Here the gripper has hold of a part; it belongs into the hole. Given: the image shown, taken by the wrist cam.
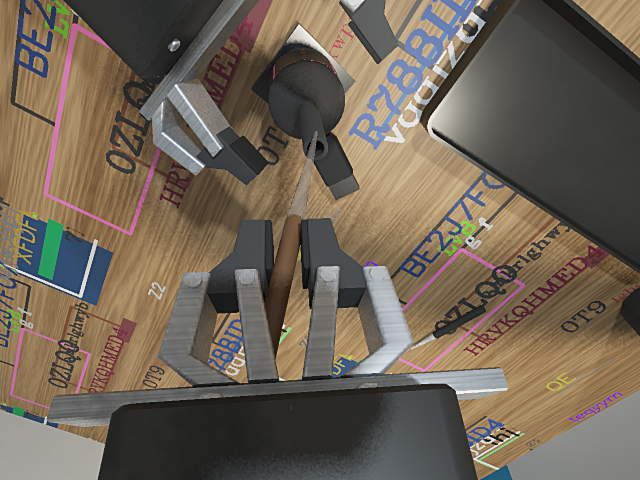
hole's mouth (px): [315, 148]
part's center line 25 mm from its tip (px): [307, 169]
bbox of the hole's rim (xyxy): [307, 140, 324, 156]
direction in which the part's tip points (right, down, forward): [0.14, -0.79, 0.59]
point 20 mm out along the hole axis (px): [319, 168]
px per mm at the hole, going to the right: 2.1
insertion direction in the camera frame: [-0.09, -0.62, 0.78]
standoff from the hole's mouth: 0.4 mm
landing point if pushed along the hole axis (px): [316, 131]
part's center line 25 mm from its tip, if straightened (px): [321, 156]
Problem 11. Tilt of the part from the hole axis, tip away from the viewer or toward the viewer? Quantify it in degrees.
12° toward
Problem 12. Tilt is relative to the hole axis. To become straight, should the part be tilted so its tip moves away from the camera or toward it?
It should be tilted so its tip moves away from the camera.
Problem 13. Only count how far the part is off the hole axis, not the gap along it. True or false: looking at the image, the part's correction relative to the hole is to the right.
False
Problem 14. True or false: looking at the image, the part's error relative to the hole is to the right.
True
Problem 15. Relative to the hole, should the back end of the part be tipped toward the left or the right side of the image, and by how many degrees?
Toward the right side, 15 degrees
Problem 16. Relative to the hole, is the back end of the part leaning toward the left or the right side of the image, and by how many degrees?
Toward the left side, 15 degrees
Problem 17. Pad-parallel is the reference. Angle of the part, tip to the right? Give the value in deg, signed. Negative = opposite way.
+12
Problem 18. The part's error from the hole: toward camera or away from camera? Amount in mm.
Toward camera, 7.9 mm.
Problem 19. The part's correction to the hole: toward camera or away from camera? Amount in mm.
Away from camera, 7.9 mm.
